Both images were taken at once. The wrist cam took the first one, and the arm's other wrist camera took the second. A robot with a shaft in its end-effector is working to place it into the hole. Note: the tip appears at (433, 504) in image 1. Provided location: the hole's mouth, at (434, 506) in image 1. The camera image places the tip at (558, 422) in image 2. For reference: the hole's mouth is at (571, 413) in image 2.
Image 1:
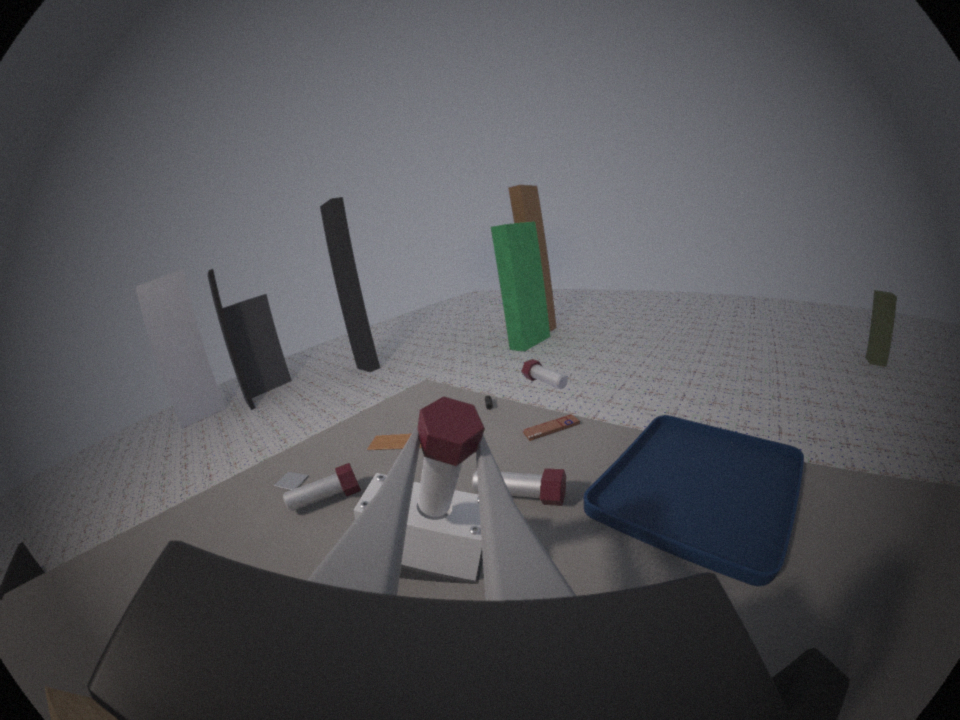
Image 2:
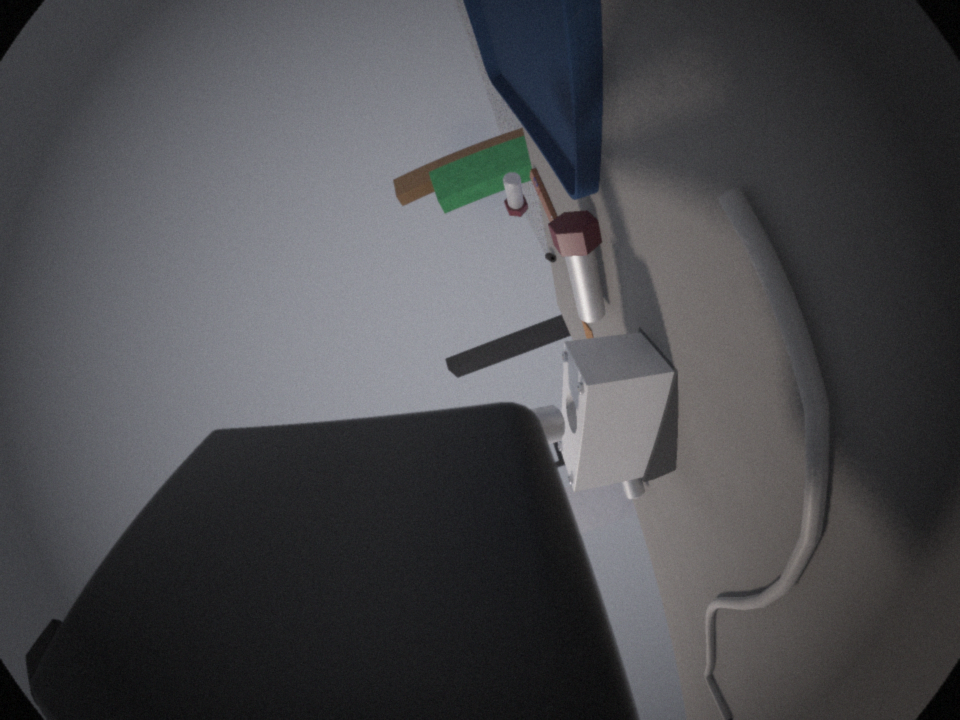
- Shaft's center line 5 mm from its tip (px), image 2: (549, 424)
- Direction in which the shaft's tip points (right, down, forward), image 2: [0.96, -0.13, 0.25]
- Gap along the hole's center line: 9 mm

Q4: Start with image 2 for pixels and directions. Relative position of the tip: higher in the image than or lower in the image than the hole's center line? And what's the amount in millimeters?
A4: 4 mm lower

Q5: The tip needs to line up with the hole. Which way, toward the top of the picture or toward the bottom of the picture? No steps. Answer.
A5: Up

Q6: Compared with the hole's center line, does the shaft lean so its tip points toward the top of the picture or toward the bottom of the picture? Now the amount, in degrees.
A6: 3° up

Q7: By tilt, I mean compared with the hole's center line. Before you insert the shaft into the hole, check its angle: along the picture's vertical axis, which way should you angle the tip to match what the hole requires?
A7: Down
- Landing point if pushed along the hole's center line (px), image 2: (574, 419)

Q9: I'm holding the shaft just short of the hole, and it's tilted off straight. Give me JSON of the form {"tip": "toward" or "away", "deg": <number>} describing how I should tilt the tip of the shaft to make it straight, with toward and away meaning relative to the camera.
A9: {"tip": "toward", "deg": 14}
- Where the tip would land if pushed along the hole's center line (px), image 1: (433, 514)

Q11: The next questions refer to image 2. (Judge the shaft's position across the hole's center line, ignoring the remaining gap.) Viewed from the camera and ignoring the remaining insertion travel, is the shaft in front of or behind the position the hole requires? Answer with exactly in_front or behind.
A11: in_front

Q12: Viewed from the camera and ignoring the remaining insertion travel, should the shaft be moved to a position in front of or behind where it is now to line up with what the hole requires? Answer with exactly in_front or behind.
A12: behind
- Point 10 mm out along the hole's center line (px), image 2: (552, 416)

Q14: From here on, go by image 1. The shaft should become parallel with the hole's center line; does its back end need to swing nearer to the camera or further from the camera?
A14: Further
